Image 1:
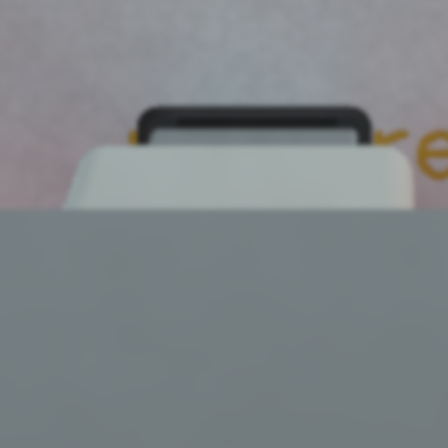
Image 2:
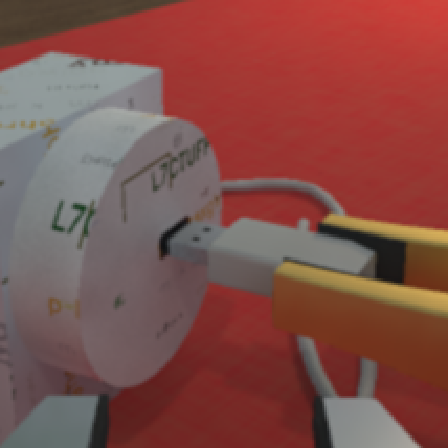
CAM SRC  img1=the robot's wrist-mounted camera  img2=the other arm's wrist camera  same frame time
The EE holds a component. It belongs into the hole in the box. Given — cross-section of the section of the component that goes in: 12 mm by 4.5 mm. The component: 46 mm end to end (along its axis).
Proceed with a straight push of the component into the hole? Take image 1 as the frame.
Yes. It's lined up and straight, so push it straight in.
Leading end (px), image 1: (254, 165)
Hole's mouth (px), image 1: (254, 158)
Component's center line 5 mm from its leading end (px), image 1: (251, 190)
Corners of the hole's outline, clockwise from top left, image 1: (147, 117), (360, 117), (360, 199), (150, 199)
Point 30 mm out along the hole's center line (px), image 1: (230, 334)
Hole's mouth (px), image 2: (174, 236)
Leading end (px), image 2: (180, 237)
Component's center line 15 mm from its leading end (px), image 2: (236, 251)
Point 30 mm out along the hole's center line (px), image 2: (288, 264)
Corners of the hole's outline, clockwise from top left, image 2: (160, 238), (187, 217), (187, 235), (161, 257)
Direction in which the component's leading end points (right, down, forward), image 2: [-0.88, -0.15, 0.45]
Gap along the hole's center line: 2 mm
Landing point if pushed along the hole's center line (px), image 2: (174, 236)
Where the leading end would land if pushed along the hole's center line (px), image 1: (256, 156)
